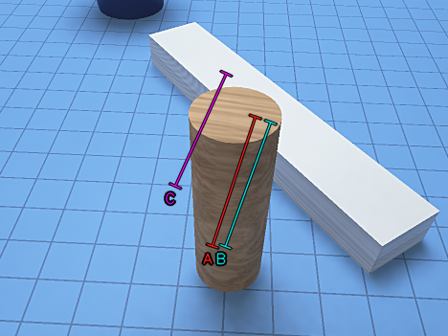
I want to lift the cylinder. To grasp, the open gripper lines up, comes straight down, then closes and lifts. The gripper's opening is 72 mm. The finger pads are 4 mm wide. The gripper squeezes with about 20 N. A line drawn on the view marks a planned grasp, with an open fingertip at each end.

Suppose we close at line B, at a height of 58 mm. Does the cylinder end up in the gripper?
Yes
